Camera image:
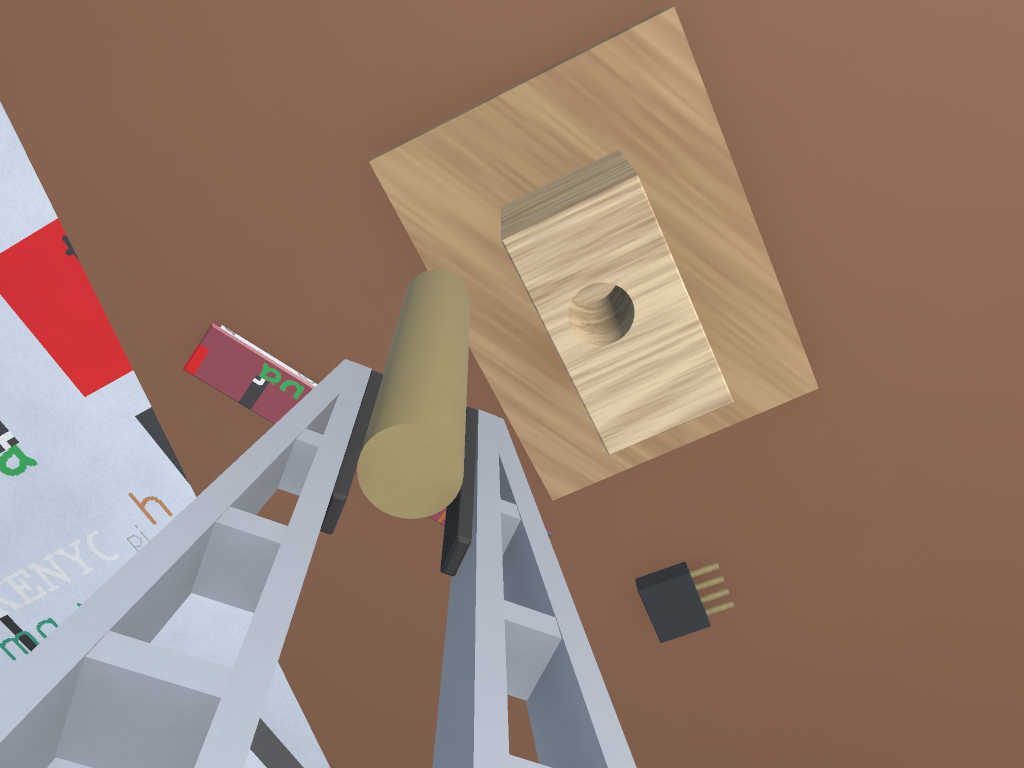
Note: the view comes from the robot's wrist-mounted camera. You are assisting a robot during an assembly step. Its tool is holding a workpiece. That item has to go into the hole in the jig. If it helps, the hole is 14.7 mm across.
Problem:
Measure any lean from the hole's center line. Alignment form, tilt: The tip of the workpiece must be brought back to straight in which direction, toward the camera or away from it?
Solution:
The tip must be brought back 2° toward the camera.

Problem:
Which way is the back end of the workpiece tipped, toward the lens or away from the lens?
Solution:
Toward the lens

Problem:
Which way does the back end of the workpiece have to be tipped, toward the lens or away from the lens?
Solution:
Away from the lens

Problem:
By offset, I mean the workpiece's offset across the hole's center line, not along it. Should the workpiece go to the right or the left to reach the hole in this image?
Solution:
The right

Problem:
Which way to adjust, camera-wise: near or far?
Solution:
Far.

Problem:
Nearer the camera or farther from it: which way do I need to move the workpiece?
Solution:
Farther from it.
